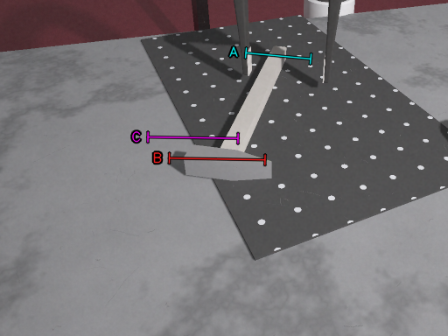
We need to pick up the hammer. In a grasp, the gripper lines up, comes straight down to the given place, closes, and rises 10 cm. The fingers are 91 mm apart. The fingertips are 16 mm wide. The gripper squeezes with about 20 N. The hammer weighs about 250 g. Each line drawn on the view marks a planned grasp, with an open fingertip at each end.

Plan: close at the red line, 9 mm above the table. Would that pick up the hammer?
Yes
